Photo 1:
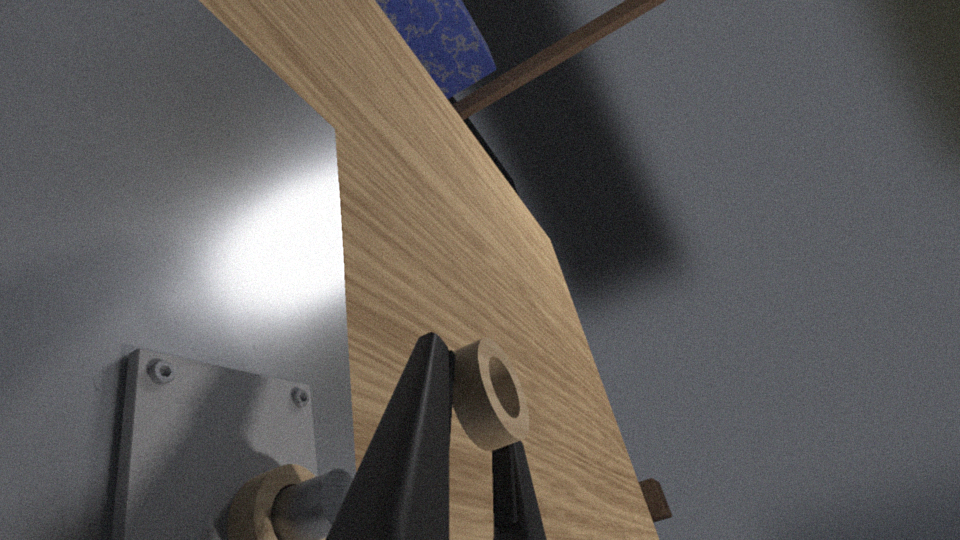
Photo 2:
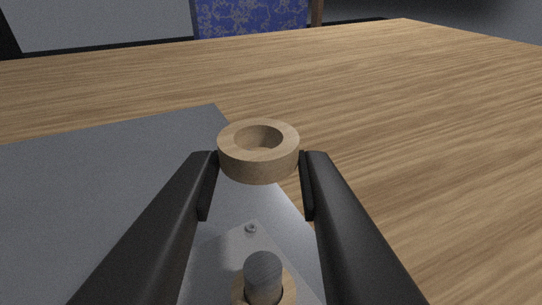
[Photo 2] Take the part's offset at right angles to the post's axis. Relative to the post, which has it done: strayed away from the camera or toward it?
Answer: away
